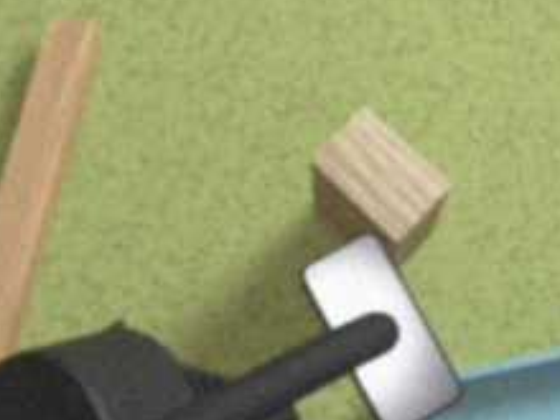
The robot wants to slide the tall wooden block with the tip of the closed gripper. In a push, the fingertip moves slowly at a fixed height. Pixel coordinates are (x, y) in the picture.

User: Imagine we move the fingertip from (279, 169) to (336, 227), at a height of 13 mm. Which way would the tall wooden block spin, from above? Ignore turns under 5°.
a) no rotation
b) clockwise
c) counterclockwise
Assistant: c
